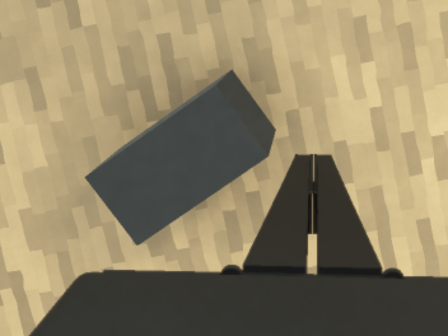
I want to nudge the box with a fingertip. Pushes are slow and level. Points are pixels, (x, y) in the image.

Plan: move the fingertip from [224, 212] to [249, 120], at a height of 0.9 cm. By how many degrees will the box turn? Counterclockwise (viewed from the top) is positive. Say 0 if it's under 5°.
27

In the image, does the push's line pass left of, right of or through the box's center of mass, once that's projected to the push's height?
Right of it

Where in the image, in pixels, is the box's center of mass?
[187, 151]
